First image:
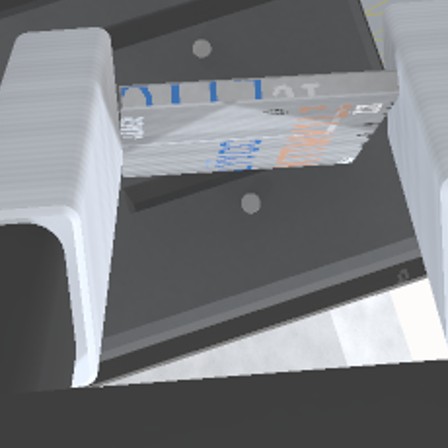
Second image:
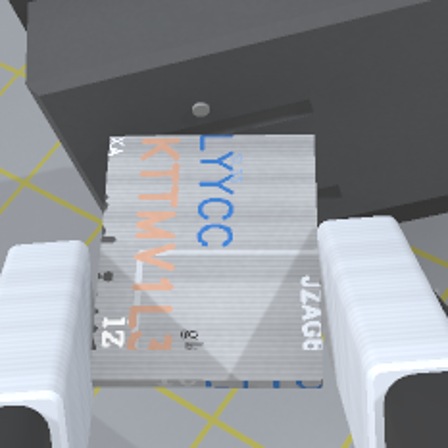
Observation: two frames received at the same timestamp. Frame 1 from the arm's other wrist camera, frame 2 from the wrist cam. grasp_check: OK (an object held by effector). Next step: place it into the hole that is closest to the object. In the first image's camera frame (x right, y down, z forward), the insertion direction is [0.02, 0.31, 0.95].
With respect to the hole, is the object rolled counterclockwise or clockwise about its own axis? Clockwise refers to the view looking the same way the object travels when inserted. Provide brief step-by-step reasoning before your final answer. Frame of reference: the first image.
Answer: Across its leading end, its midline runs from (122, 167) to (350, 153)
Matched to the hole, that would run from (127, 194) to (344, 127)
So it's rolled about 13° clockwise
Answer: clockwise

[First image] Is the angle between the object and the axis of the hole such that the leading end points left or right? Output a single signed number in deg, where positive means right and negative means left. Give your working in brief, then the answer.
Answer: Leading end at (237, 160)
30 mm back along its center line: (259, 94)
If it were straight, that would be at (228, 104)
The difference has a component of 30.6 px right
At about 11.62 px/mm, that's 30.6 / 11.62 = 2.6 mm
Its tail end leans asin(2.6 / 30) = 5° that way, so its leading end points left
Answer: -5

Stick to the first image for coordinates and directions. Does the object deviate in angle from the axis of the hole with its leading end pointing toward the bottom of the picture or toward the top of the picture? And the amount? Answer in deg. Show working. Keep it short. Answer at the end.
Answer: Leading end at (237, 160)
30 mm back along its center line: (259, 94)
If it were straight, that would be at (228, 104)
The difference has a component of 10.1 px toward the top of the picture
At about 11.48 px/mm, that's 10.1 / 11.48 = 0.9 mm
Its tail end leans asin(0.9 / 30) = 2° that way, so its leading end points toward the bottom of the picture
Answer: down, 2 degrees

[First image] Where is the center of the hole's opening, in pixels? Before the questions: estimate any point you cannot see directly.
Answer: (238, 164)

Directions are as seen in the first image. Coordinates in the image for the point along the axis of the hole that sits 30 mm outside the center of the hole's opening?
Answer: (230, 110)

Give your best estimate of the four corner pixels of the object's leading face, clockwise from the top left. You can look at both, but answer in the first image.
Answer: (122, 157), (349, 143), (351, 163), (123, 177)

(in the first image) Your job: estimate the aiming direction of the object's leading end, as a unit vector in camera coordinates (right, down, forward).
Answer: [-0.06, 0.34, 0.94]

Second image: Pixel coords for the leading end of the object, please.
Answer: (212, 139)

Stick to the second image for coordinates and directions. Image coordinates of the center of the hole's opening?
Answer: (210, 130)

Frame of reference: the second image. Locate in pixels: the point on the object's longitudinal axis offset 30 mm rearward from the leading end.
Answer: (206, 366)

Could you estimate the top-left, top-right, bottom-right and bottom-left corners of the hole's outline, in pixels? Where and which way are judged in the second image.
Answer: (108, 146), (309, 99), (314, 114), (115, 160)

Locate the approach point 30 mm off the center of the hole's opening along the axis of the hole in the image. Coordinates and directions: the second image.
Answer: (230, 350)

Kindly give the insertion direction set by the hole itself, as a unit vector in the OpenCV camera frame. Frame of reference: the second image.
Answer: [-0.06, -0.77, 0.63]

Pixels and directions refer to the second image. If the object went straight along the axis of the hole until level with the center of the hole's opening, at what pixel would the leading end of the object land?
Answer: (211, 131)

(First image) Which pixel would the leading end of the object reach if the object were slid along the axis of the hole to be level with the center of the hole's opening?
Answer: (237, 162)
